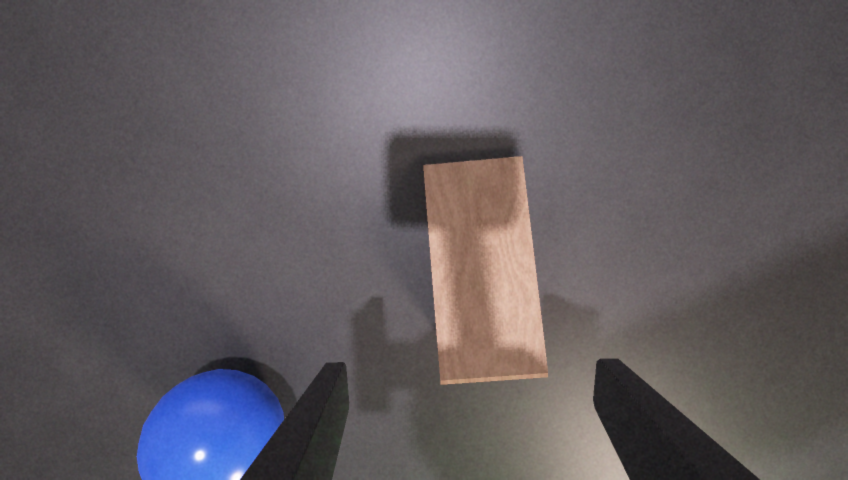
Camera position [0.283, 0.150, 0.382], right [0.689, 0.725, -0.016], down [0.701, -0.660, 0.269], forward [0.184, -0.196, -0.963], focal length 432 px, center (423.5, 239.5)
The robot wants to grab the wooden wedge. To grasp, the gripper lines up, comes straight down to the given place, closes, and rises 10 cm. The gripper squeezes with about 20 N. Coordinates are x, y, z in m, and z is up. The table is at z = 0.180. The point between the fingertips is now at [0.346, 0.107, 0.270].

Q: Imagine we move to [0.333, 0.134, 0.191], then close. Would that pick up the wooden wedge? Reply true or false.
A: true

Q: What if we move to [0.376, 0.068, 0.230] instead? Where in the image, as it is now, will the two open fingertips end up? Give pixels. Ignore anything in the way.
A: [354, 430] and [530, 428]

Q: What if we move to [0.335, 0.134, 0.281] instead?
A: [383, 319] and [671, 314]

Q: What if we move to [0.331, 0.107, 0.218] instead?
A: [345, 286] and [526, 283]

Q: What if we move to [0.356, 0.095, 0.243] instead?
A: [358, 377] and [557, 374]

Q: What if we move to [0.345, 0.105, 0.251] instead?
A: [352, 354] and [568, 351]

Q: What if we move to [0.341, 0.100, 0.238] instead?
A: [340, 336] and [539, 333]

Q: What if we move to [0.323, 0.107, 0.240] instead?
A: [317, 294] and [524, 290]
